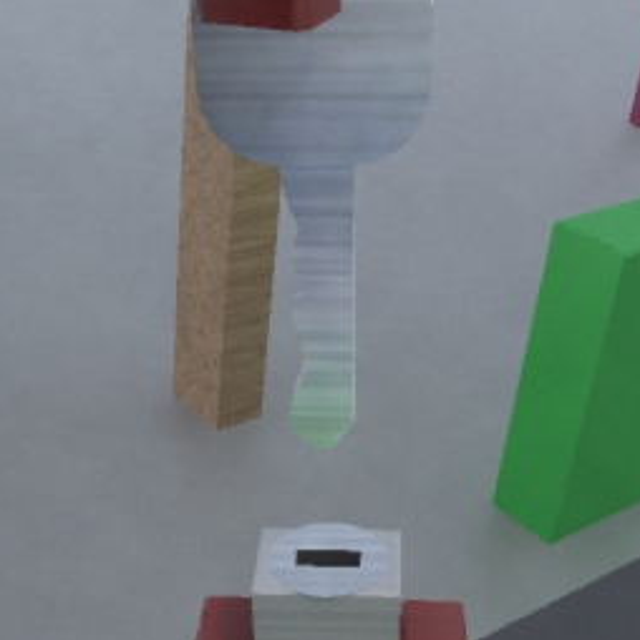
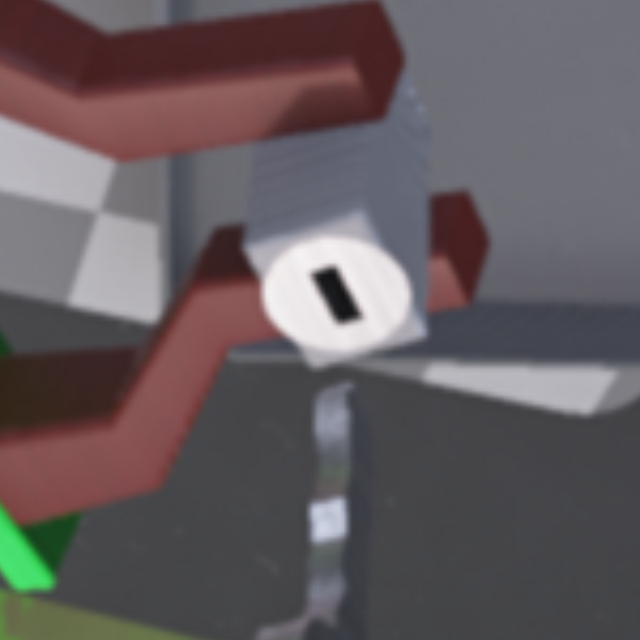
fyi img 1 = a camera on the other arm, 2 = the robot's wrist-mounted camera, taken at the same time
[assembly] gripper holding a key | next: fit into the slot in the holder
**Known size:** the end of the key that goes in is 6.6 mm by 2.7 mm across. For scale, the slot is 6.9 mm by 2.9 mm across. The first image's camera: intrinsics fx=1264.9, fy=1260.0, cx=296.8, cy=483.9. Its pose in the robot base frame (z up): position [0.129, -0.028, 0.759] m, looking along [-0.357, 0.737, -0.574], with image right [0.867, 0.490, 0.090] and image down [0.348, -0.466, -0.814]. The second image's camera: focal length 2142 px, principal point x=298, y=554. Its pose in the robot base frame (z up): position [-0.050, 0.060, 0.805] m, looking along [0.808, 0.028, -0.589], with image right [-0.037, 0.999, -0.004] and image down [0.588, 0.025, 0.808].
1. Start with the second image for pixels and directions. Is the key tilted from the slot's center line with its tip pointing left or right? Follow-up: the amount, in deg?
0 degrees
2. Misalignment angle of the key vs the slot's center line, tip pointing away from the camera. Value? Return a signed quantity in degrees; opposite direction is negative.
0
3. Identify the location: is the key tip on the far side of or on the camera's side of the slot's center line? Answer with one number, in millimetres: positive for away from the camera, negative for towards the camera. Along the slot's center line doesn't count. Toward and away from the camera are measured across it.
-1
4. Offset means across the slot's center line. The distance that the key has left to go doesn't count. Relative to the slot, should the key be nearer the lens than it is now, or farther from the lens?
Farther
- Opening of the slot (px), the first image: x=328, y=558
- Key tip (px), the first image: x=321, y=441
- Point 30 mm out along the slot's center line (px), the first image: x=323, y=300
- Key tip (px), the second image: x=345, y=394
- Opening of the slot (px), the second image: x=336, y=295
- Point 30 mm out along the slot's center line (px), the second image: x=321, y=548
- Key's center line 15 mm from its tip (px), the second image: x=338, y=526
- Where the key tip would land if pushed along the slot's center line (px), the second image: x=351, y=286
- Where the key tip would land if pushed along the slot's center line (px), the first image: x=324, y=549
